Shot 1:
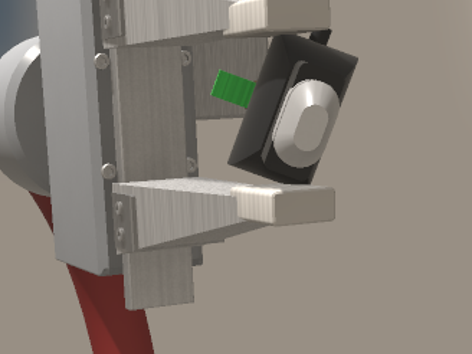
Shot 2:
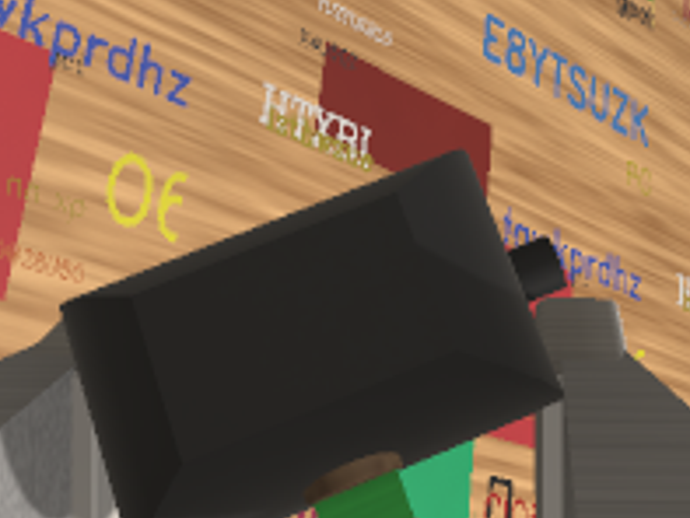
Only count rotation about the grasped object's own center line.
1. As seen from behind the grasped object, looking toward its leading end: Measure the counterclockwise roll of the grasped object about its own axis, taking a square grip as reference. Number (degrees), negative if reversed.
23

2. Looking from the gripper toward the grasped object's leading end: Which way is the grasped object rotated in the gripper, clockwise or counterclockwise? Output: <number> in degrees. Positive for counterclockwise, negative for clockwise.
23

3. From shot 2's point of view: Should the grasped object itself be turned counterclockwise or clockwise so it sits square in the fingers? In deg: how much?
23° clockwise
